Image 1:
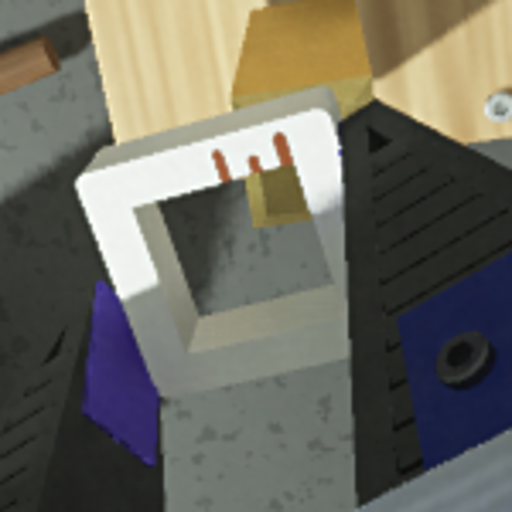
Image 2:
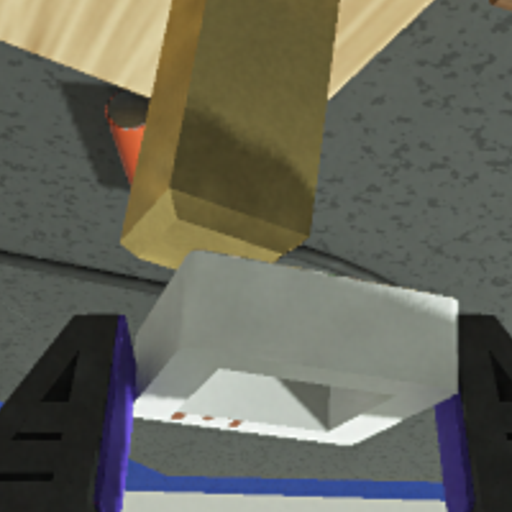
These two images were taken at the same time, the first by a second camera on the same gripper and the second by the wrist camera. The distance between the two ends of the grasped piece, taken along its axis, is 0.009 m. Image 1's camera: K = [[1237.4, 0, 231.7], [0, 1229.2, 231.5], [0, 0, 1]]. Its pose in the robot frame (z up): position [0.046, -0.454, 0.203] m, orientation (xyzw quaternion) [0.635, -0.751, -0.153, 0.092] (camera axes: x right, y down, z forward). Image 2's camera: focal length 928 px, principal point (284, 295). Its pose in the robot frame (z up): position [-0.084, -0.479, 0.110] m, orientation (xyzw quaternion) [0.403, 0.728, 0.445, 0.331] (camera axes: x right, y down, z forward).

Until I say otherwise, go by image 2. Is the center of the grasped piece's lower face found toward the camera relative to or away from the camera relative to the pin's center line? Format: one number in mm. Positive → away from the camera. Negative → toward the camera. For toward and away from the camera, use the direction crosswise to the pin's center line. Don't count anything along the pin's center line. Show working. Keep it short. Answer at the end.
Image 2: leading end at (284, 317), pin at (208, 256)
Image 1: leading end at (248, 229), pin at (311, 158)
Let g be the gap along the axis, d the offset away from image 2's camera, and s the offset to the right in image 2
s ≈ 9.2 mm
In image 2 it looks 5.0 mm out along the axis: 0.91 g + 0.41 d - 0.02 s = 5.0
In image 1 it looks 7.7 mm out along the axis: 0.29 g - 0.83 d + 0.48 s = 7.7
Solving: g = 6.5 mm, d = -1.7 mm
=> -1.7
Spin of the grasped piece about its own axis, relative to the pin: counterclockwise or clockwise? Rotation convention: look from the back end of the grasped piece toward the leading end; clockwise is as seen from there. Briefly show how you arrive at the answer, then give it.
Across its leading end, its midline runs from (159, 296) to (400, 337)
Matched to the pin, that would run from (164, 290) to (392, 342)
So it's rolled about 8° counterclockwise
=> Counterclockwise
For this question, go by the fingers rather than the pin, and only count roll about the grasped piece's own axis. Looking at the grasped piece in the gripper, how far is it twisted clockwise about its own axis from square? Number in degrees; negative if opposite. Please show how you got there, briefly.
Across its leading end, its midline runs from (159, 296) to (400, 337)
Square in the fingers, that would run from (157, 311) to (412, 324)
So it's rolled about 19° clockwise
=> 19
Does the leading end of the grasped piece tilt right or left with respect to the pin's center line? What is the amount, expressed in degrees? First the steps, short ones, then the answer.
Leading end at (284, 317)
10 mm back along its center line: (279, 409)
If it were straight, that would be at (272, 408)
The difference has a component of 6.9 px right
At about 9.78 px/mm, that's 6.9 / 9.78 = 0.7 mm
Its back end leans asin(0.7 / 10) = 4° that way, so its leading end points left
=> Left, 4°
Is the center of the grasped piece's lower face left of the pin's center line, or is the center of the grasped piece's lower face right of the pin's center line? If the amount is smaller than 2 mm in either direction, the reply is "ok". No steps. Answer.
Right
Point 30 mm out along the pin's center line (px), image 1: (312, 253)
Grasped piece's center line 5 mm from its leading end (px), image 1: (243, 246)
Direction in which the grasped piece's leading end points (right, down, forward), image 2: [0.05, -0.93, 0.37]
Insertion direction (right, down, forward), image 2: [0.12, -0.91, 0.38]
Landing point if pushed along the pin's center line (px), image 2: (292, 262)
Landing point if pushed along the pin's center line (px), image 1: (251, 210)
